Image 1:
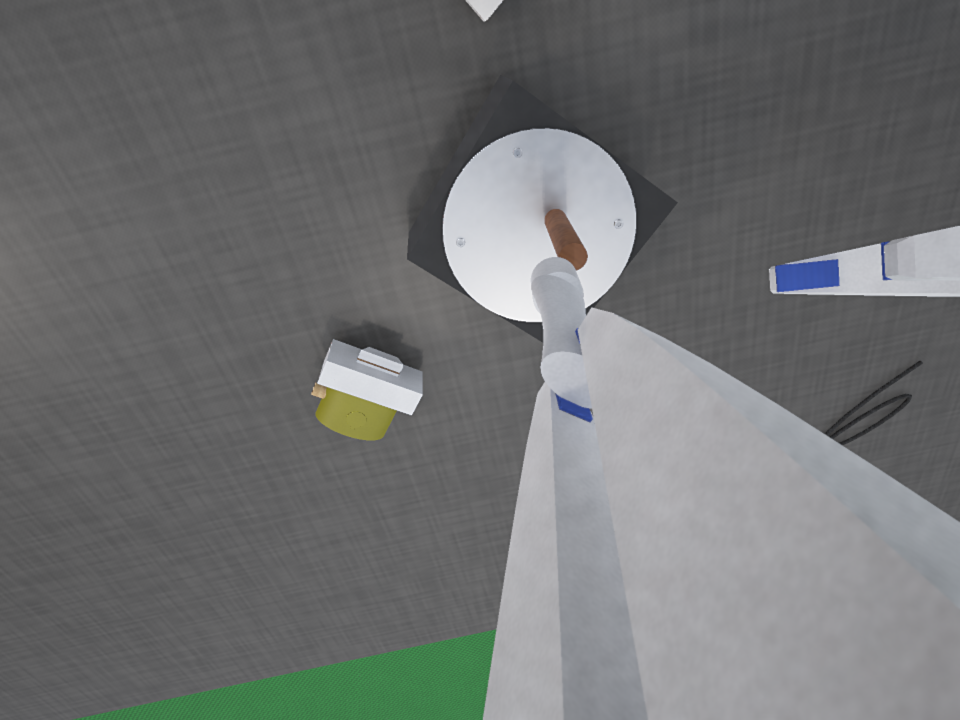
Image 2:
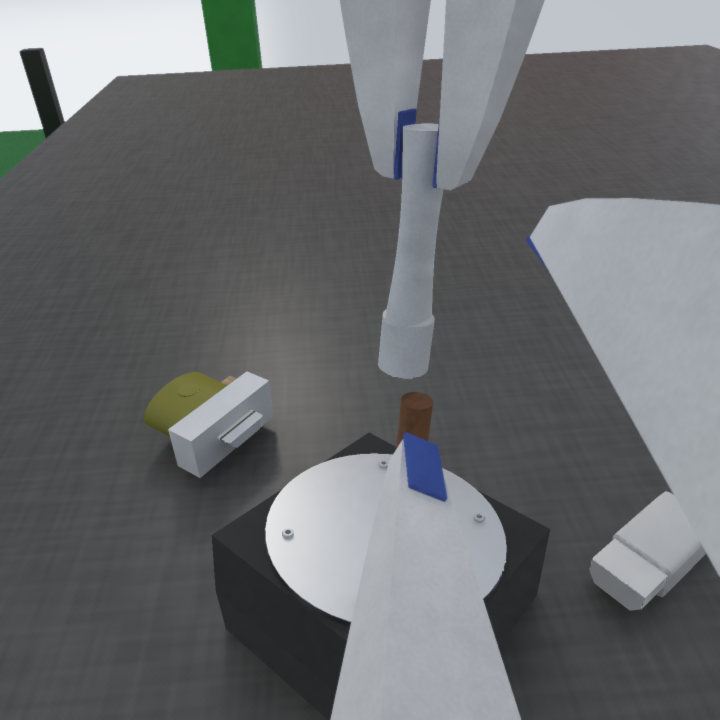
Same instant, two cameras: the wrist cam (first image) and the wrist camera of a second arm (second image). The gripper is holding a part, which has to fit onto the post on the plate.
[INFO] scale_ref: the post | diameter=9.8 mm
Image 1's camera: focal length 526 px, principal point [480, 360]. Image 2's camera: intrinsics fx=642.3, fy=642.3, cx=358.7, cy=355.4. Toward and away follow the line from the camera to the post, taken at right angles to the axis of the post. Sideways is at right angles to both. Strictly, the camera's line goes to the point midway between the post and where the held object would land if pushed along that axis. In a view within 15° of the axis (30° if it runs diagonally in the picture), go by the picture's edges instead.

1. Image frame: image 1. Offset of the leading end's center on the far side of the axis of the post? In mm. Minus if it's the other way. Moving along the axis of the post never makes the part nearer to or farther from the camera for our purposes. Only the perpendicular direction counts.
2.1
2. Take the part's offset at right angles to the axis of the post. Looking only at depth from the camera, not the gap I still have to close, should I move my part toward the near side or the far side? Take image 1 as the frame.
Toward the near side.
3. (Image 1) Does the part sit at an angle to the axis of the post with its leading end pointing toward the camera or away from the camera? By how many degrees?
1° away
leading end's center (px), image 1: [553, 279]
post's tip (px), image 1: [573, 257]
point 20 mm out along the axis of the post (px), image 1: [582, 275]
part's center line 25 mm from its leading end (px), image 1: [560, 306]
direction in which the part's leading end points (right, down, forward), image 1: [0.05, -0.44, 0.90]
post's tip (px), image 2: [417, 400]
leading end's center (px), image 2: [402, 366]
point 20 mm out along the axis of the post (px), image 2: [424, 341]
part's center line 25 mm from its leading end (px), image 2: [411, 290]
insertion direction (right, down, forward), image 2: [-0.06, 0.88, 0.48]
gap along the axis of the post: 7.2 mm
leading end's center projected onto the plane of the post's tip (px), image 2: [400, 386]
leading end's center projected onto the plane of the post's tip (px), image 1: [551, 272]
